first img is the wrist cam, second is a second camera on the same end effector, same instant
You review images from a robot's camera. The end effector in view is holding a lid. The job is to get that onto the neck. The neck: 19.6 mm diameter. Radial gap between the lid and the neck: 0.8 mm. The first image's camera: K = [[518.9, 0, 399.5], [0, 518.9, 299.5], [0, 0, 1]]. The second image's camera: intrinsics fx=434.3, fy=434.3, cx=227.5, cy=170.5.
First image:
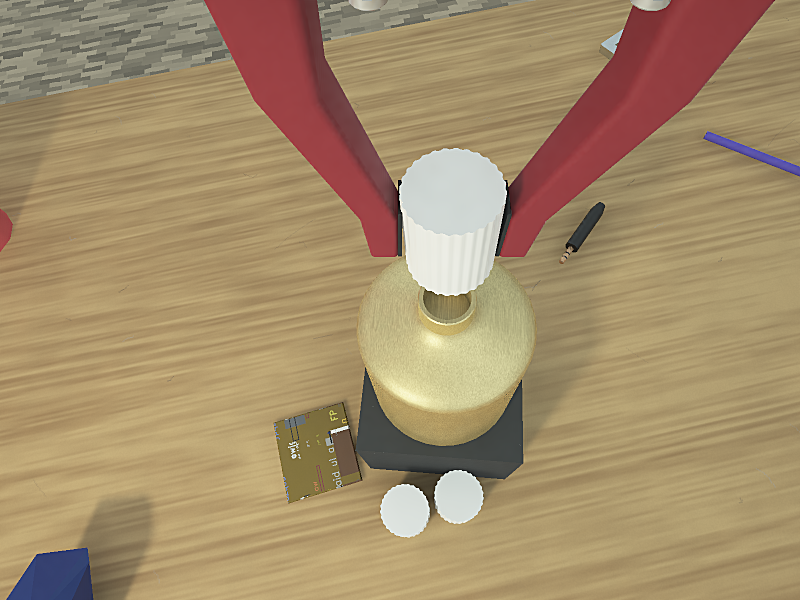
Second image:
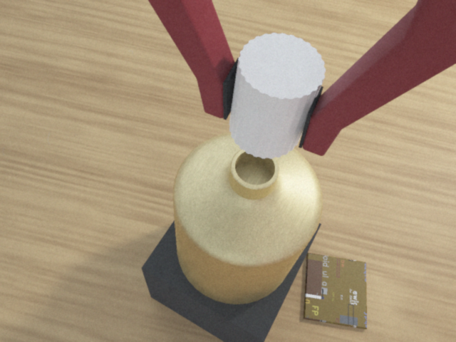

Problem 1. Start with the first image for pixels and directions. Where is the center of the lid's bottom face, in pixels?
(449, 256)

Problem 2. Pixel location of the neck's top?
(447, 297)

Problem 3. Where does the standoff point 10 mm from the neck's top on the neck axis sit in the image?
(448, 283)

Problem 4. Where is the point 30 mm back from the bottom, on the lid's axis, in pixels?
(452, 192)

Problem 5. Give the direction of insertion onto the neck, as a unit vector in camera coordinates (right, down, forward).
[0.06, 0.42, 0.90]

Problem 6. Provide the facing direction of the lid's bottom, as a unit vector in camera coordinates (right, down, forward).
[0.07, 0.42, 0.90]

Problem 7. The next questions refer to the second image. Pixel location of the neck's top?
(255, 167)

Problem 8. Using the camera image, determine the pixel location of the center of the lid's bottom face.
(265, 127)

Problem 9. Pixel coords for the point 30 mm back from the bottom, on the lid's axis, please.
(281, 66)

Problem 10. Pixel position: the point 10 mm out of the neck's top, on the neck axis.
(258, 153)

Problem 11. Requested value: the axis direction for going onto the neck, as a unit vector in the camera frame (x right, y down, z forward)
[-0.07, 0.49, 0.87]

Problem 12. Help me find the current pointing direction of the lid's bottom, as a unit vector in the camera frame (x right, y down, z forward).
[-0.08, 0.49, 0.87]

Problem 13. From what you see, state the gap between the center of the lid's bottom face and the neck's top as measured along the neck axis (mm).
27.0 mm

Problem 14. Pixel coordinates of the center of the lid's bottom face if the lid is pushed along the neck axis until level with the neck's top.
(254, 167)

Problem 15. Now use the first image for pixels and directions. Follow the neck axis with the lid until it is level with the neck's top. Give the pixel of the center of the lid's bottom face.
(447, 297)
